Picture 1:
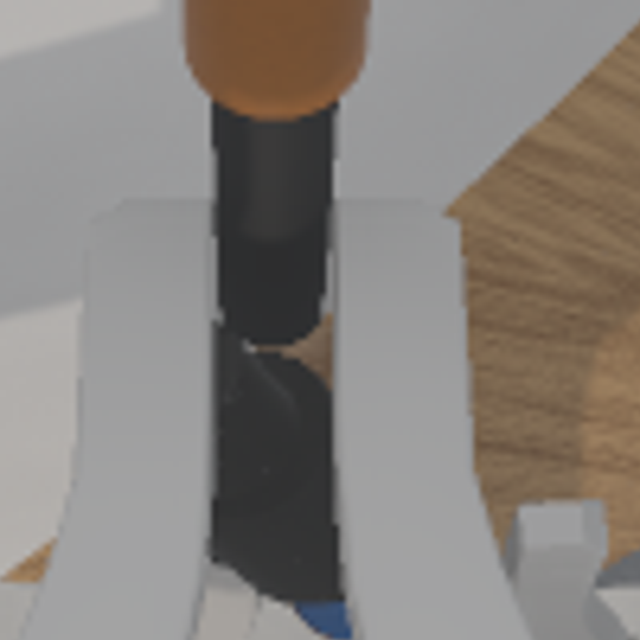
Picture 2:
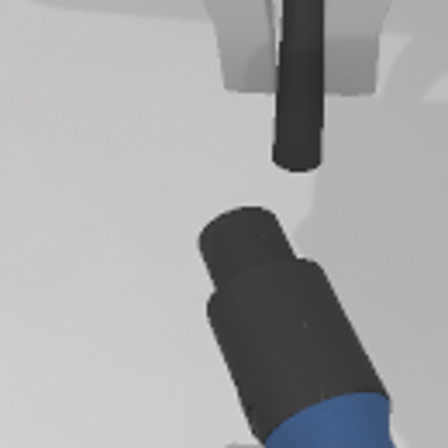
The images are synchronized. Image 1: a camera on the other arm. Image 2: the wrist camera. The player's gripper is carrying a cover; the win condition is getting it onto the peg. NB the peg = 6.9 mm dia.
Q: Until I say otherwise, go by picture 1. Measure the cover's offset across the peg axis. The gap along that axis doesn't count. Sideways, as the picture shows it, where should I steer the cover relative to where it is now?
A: Further right
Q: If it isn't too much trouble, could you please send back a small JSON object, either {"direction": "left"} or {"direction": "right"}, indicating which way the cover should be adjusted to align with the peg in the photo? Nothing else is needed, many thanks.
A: {"direction": "right"}
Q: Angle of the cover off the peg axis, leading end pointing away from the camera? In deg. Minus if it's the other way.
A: 7.6
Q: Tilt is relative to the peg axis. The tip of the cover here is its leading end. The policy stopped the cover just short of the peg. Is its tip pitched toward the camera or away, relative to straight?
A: Its tip is pitched away from the camera.
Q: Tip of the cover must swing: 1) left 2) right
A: 2
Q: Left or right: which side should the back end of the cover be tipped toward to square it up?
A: Left
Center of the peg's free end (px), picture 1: (271, 303)
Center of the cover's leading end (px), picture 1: (166, 373)
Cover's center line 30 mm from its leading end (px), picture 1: (322, 521)
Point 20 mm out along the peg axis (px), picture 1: (269, 406)
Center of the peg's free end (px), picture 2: (297, 158)
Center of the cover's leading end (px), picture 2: (237, 233)
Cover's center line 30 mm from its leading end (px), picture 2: (324, 421)
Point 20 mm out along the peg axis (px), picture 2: (291, 284)
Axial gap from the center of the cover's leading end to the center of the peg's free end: 13 mm
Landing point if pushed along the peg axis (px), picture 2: (244, 156)
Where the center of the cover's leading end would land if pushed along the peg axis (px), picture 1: (159, 305)
